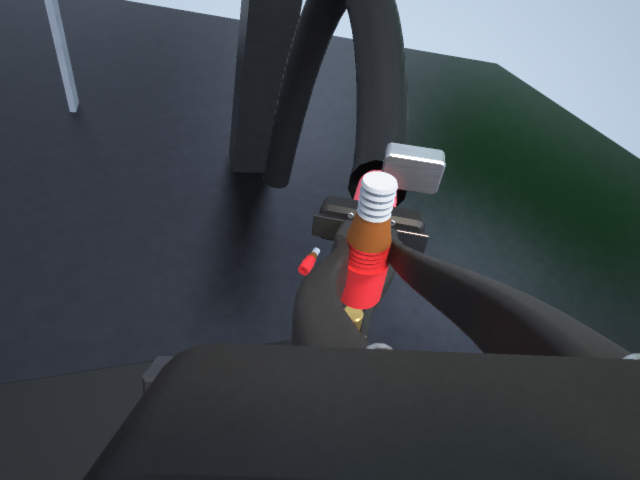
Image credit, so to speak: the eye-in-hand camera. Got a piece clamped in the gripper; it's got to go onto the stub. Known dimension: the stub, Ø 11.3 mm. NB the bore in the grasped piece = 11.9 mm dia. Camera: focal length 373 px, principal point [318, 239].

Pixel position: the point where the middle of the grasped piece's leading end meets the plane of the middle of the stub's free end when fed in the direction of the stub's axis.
[353, 314]

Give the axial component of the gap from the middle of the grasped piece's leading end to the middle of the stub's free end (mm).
19.0

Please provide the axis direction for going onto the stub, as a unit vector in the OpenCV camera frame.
[-0.06, 0.74, 0.67]

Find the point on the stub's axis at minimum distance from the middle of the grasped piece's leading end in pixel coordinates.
[357, 288]

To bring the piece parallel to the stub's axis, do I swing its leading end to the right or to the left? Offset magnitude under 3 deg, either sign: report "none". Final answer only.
none

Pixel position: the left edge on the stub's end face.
[344, 310]

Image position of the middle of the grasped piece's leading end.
[358, 291]

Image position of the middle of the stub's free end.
[353, 312]

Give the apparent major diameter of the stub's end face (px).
18

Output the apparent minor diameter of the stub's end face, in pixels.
14

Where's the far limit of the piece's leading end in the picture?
[361, 275]

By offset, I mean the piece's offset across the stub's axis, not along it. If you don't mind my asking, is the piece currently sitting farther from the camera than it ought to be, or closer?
closer

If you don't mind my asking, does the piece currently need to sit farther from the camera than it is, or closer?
farther
